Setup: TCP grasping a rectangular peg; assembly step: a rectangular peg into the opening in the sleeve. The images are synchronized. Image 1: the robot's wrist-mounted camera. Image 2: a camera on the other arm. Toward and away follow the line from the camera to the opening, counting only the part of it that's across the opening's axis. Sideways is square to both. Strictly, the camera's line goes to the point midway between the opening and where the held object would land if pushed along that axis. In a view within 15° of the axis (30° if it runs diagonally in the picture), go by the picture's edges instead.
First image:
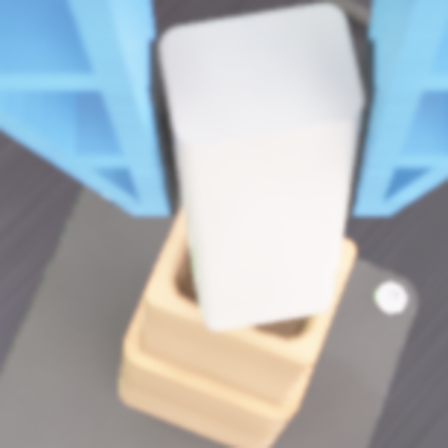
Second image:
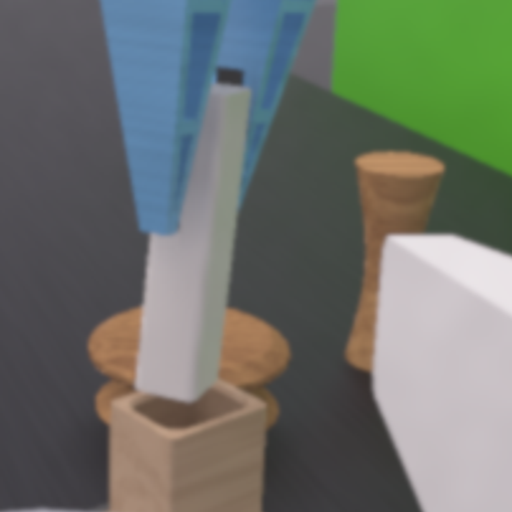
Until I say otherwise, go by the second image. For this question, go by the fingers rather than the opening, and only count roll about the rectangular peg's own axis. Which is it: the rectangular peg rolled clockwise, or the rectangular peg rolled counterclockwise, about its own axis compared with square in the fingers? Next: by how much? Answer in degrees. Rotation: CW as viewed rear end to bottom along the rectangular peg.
Counterclockwise, 10 degrees

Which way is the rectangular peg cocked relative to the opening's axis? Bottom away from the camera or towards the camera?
Towards

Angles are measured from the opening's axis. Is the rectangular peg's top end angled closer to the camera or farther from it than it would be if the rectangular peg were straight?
It's angled farther from the camera.

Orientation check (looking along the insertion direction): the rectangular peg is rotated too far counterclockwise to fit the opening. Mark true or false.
True

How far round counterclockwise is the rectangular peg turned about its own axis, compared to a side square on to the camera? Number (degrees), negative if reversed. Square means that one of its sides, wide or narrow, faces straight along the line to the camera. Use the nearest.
-17

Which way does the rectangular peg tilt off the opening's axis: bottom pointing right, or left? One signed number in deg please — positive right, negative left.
-4

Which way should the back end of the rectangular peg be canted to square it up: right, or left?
It should be canted left.

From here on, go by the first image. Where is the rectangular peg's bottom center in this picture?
(261, 279)

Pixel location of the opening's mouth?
(252, 272)

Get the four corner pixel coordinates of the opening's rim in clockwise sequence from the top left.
(205, 201), (334, 254), (300, 343), (168, 290)

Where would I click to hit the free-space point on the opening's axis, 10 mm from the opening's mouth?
(262, 247)

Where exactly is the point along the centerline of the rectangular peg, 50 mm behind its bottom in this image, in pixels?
(261, 112)

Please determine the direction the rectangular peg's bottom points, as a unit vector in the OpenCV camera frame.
[0.00, 0.27, 0.96]

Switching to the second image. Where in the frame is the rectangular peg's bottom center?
(177, 383)

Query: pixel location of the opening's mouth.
(188, 403)

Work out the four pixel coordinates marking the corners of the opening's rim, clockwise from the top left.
(126, 403), (202, 378), (250, 403), (173, 431)

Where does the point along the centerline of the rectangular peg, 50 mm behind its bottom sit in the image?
(204, 130)

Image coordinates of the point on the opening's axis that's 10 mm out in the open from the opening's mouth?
(190, 356)

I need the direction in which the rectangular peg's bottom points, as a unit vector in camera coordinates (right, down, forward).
[-0.08, 0.97, 0.21]

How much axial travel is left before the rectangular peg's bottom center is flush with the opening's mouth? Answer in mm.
4.0 mm

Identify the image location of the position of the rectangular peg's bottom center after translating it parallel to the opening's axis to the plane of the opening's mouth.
(176, 401)

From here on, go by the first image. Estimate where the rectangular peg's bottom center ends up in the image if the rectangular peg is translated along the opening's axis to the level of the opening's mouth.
(257, 288)

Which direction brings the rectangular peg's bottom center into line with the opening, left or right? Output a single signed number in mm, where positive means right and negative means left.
-1.5

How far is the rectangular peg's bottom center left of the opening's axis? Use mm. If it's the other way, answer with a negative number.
-1.5
